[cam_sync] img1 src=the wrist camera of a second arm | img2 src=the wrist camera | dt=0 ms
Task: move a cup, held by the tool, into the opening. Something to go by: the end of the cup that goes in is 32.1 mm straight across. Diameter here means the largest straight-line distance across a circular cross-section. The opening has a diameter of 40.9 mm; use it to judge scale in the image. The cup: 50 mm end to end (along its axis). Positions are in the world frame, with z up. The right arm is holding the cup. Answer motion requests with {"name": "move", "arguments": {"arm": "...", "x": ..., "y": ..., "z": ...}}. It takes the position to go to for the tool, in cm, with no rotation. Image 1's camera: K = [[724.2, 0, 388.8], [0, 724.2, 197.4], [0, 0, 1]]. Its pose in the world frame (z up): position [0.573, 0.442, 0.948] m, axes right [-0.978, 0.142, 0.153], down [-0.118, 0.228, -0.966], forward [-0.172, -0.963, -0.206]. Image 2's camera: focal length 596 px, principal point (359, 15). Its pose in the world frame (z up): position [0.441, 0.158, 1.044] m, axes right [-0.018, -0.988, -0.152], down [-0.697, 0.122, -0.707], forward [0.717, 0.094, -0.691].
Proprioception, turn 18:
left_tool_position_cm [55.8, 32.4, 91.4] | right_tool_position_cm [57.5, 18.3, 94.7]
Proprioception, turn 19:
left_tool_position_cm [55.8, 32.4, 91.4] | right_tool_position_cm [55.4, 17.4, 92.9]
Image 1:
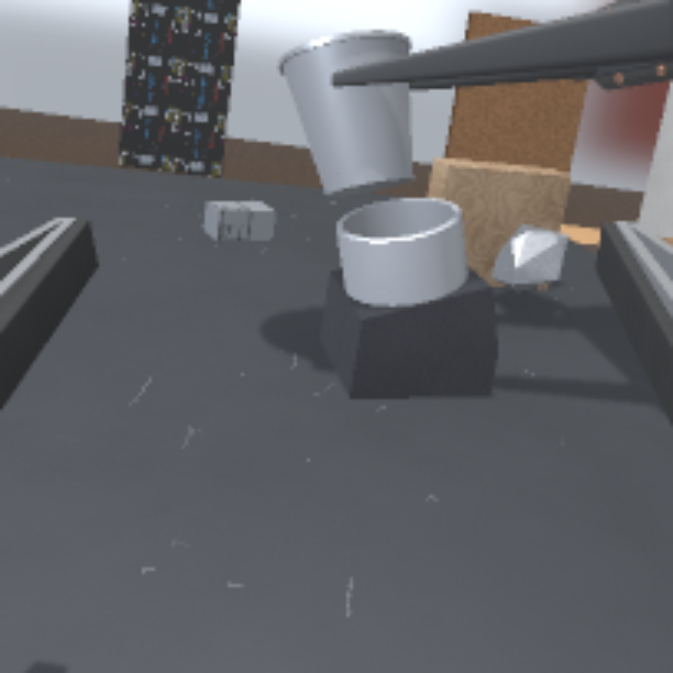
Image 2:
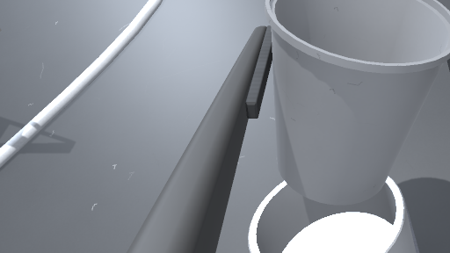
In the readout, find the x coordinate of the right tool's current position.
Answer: 55.4
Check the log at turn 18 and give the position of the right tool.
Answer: [57.5, 18.3, 94.7]
